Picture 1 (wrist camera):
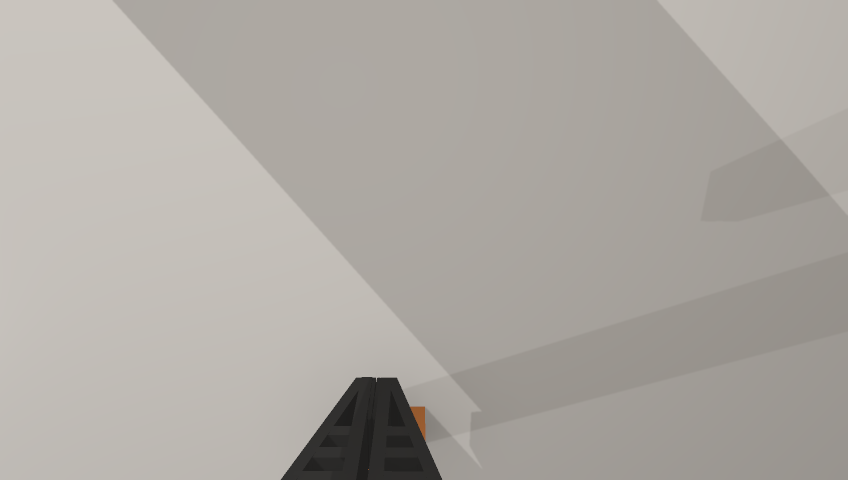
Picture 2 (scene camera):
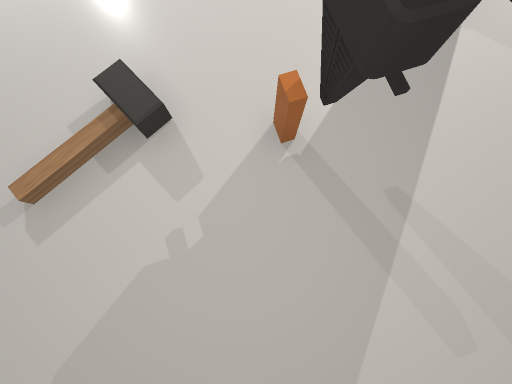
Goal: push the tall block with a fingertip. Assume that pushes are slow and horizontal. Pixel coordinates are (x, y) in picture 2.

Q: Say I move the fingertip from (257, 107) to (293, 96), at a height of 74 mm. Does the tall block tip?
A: Yes.
